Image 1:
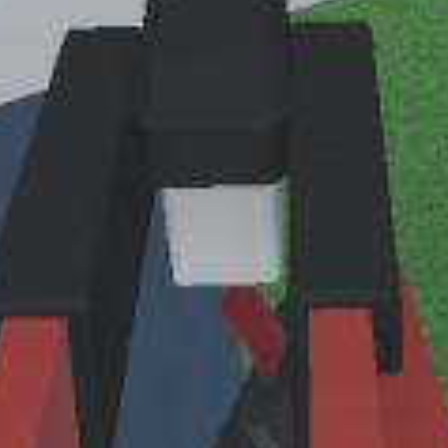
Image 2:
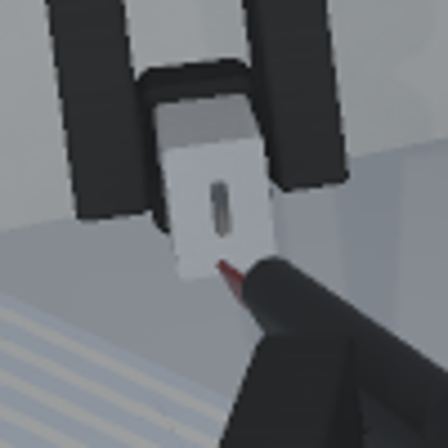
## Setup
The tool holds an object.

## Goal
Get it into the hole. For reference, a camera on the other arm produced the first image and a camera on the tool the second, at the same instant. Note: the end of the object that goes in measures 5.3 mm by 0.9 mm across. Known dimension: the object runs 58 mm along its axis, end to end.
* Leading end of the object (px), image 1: [231, 287]
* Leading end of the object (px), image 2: [230, 281]
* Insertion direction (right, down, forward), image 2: [-0.33, -0.30, 0.89]
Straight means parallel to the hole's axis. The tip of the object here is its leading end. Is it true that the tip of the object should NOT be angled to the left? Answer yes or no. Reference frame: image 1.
yes
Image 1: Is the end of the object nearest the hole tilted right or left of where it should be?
left
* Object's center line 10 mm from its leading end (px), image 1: [266, 341]
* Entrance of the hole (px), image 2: [220, 209]
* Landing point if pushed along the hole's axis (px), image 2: [216, 227]
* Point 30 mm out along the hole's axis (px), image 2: [258, 343]
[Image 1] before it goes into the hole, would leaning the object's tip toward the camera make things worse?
no
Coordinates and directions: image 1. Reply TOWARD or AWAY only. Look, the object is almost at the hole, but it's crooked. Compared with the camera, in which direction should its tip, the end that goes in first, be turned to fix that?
TOWARD
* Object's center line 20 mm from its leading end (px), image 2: [333, 359]
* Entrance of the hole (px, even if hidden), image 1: [229, 220]
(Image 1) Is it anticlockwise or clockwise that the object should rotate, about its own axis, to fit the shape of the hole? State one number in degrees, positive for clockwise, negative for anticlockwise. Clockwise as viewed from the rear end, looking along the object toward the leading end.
21
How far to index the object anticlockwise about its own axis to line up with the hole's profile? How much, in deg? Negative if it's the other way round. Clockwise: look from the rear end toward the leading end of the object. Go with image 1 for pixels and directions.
-21
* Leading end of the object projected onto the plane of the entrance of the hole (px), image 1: [223, 204]
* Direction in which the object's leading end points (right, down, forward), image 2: [-0.62, -0.23, 0.75]
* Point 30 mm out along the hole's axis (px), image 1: [245, 396]
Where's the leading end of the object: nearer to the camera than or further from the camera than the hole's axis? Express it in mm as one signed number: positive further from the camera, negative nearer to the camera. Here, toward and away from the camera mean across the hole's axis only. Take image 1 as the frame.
2
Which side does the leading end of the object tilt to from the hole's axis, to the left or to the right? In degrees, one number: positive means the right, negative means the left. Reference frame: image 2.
-19
